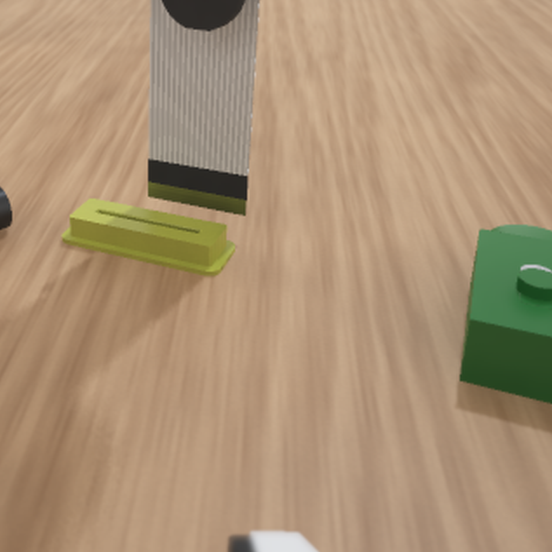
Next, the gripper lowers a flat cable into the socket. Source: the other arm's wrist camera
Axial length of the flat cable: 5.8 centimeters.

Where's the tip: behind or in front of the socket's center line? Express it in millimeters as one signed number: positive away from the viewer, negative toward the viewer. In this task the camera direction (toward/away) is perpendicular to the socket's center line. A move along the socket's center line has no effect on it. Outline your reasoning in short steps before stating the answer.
Tip at (195, 205), socket at (146, 220)
Gap along the axis ≈ 0.3 mm
Pushed straight in, it lands at (195, 207)
Its miss has a component of 14.5 px away from the viewer
Scale that way ≈ 1.94 px/mm
Offset = 14.5 / 1.94 = 7.5 mm
Answer: 7.5

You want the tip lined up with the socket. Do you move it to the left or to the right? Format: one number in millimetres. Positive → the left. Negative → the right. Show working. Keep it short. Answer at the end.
Tip at (195, 205), socket at (146, 220)
Gap along the axis ≈ 0.3 mm
Pushed straight in, it lands at (195, 207)
Its miss has a component of 48.6 px to the right
Scale that way ≈ 4.31 px/mm
Offset = 48.6 / 4.31 = 11.3 mm
Answer: 11.3

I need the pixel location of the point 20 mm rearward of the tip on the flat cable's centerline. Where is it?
(198, 126)

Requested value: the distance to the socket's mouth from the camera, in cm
18.2 cm

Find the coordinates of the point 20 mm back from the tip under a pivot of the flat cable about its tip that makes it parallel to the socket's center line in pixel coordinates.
(197, 126)
